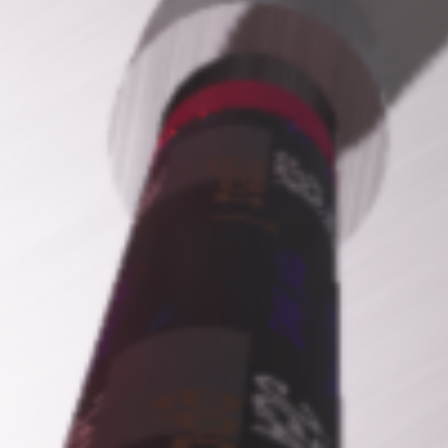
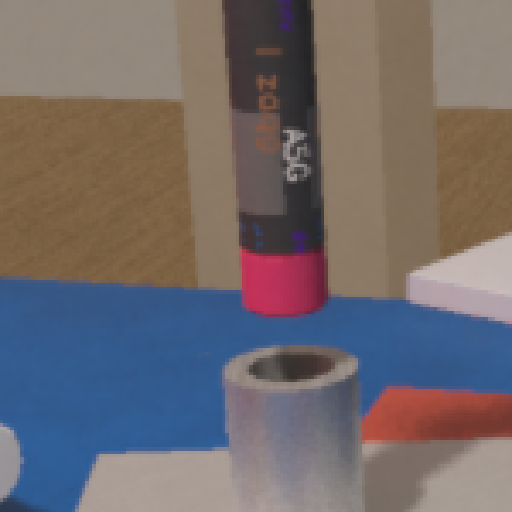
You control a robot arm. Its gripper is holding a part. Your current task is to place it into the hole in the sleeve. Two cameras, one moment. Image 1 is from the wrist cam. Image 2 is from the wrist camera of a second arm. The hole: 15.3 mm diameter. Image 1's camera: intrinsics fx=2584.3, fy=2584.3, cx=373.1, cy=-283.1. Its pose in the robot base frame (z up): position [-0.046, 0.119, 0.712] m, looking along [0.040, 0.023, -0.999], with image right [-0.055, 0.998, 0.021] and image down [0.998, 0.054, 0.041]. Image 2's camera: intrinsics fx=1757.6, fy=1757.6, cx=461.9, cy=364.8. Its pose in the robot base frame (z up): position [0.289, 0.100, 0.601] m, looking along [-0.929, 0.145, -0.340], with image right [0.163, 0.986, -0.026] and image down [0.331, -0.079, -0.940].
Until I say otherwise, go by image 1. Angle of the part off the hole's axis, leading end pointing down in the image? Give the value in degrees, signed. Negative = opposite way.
0
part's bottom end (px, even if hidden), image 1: [244, 169]
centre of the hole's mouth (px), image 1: [248, 142]
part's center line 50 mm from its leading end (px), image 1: [218, 355]
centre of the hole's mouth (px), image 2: [290, 367]
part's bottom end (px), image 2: [286, 306]
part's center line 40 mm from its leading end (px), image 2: [272, 75]
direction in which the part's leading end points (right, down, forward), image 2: [0.03, 0.94, 0.35]
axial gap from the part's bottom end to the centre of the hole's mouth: 11 mm
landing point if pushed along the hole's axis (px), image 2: [290, 366]
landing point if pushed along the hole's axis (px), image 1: [248, 140]
